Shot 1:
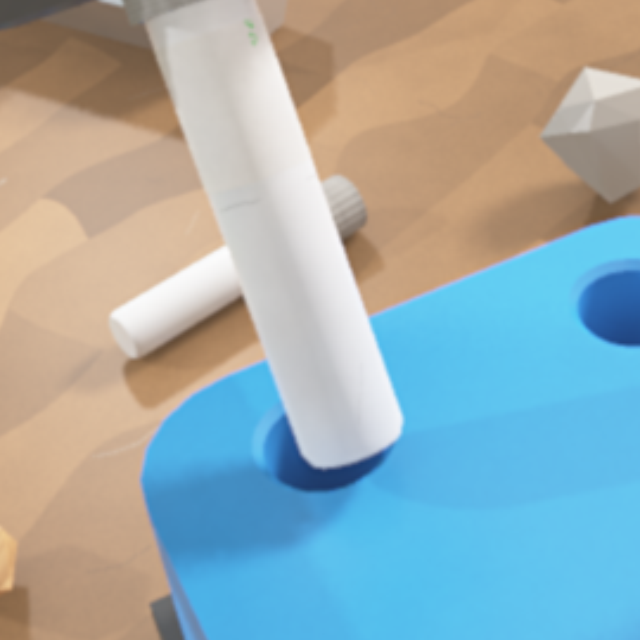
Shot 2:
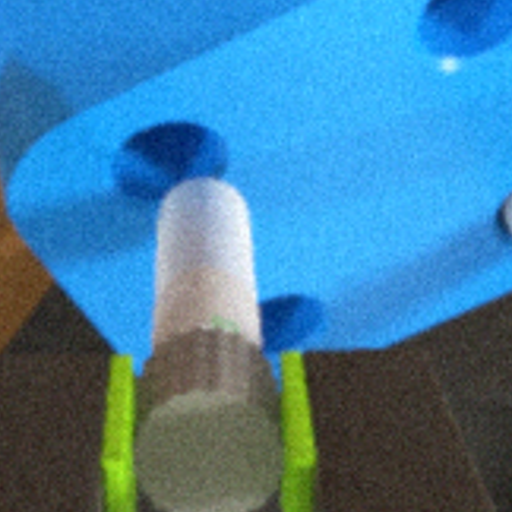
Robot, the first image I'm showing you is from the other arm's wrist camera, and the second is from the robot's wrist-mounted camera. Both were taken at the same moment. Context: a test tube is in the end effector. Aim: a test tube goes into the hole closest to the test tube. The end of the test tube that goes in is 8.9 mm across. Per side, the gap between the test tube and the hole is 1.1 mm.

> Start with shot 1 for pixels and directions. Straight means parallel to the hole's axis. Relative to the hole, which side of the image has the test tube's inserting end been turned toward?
Right
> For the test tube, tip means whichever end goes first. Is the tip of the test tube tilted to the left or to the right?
The tip is tilted to the right.
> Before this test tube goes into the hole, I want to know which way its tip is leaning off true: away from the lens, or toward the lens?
Toward the lens
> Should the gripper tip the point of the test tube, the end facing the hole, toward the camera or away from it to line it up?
Away from it
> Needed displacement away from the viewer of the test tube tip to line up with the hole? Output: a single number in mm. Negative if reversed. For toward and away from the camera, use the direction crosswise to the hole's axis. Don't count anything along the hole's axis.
4.8
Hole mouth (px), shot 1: [324, 436]
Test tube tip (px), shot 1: [355, 445]
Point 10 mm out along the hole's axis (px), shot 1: [309, 355]
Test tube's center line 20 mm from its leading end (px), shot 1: [277, 225]
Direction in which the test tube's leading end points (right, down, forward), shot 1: [0.31, 0.94, 0.15]
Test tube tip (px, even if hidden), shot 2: [203, 216]
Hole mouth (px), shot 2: [166, 167]
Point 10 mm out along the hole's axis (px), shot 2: [191, 242]
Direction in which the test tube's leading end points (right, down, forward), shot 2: [0.00, -0.37, 0.93]
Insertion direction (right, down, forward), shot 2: [-0.24, -0.74, 0.63]
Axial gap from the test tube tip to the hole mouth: 3.3 mm
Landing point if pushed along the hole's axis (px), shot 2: [195, 193]
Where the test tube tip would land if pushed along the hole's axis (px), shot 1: [359, 471]
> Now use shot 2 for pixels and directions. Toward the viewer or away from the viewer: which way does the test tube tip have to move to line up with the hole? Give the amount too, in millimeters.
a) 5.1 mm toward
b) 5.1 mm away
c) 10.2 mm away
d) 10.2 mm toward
a
